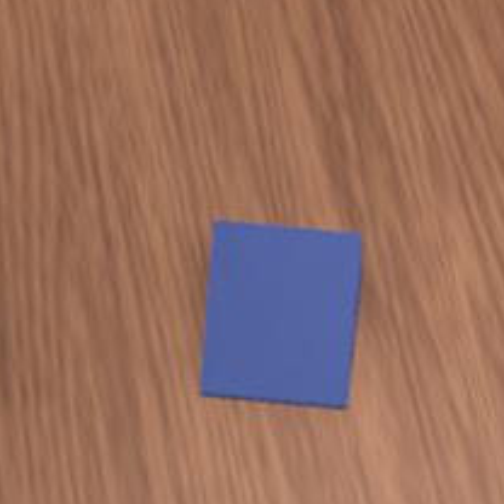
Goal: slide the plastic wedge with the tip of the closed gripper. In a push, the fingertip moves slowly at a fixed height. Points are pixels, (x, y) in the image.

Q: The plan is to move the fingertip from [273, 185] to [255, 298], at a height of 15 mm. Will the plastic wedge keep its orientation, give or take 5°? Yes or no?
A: No
